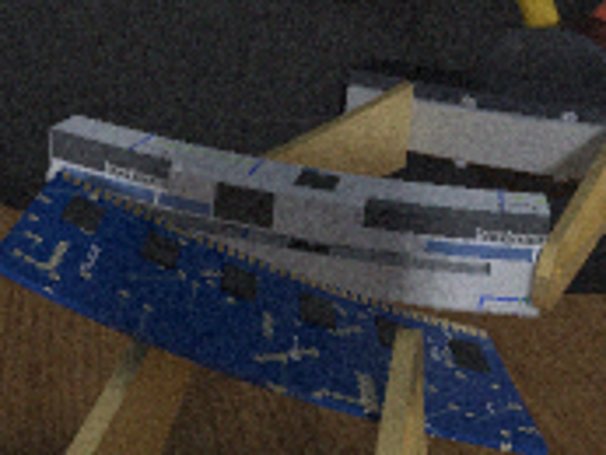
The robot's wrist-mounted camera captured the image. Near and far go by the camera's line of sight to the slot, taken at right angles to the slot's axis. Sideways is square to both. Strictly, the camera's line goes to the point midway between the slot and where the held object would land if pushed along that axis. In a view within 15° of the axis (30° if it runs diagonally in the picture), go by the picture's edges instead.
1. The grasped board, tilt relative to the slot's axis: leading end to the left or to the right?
Left

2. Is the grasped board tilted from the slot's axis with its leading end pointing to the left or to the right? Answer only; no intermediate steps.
Left

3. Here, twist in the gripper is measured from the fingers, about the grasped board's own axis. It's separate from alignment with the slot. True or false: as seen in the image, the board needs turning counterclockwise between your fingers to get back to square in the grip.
True

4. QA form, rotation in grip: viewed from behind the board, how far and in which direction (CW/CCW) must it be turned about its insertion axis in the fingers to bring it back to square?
25° CCW

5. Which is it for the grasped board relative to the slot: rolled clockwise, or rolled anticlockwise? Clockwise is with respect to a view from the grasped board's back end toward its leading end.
Clockwise

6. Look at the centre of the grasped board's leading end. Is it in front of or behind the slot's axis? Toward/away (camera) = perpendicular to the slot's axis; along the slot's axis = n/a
In front

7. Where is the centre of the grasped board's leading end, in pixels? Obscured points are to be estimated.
(274, 267)

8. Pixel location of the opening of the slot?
(274, 240)

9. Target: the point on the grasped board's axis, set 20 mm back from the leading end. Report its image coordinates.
(273, 315)

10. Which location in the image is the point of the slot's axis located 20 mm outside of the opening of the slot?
(252, 275)

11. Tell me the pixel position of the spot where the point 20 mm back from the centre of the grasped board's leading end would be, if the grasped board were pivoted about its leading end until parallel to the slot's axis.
(249, 310)

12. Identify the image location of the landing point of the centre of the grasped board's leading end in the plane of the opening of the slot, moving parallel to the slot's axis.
(291, 236)

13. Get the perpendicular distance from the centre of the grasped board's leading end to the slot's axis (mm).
3.6
